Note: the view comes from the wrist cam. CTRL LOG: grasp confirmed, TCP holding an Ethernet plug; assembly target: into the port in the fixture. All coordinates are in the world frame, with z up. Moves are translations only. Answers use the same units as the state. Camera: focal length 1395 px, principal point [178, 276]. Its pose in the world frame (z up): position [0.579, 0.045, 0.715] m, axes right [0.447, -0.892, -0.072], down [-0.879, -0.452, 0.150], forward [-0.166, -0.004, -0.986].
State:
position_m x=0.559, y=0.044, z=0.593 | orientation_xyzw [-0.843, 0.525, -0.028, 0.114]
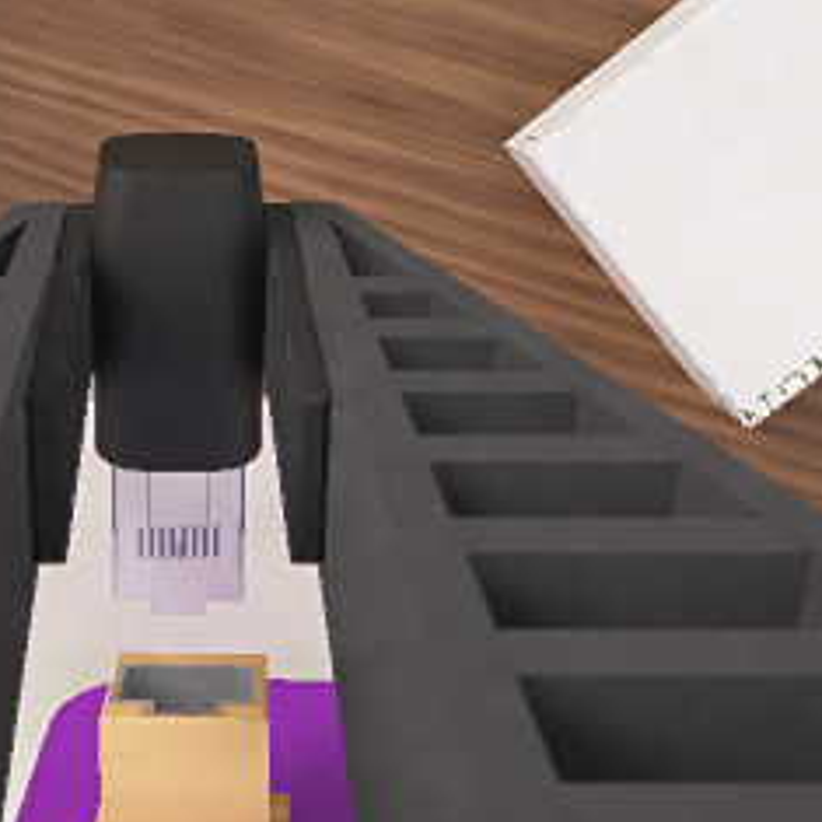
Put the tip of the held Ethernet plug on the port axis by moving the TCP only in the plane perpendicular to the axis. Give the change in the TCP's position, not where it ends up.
x=0.000, y=-0.001, z=-0.001
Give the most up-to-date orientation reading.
[-0.843, 0.525, -0.028, 0.114]
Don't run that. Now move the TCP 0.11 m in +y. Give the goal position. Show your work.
Now at x=0.559, y=0.044, z=0.593
Move by x=0.000, y=0.110, z=0.000
x: 0.559 + 0.000 = 0.559
y: 0.044 + 0.110 = 0.154
z: 0.593 + 0.000 = 0.593
So: x=0.559, y=0.154, z=0.593
